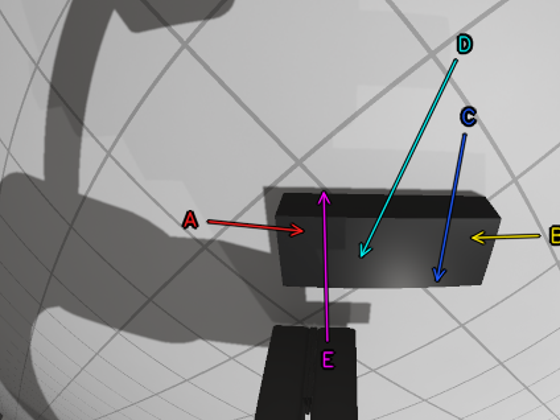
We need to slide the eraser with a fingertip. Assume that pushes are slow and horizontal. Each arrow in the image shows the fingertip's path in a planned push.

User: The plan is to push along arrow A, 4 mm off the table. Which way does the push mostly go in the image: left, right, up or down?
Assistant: right

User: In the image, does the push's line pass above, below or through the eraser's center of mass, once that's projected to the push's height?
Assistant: Through it

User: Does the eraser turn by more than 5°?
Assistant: No.
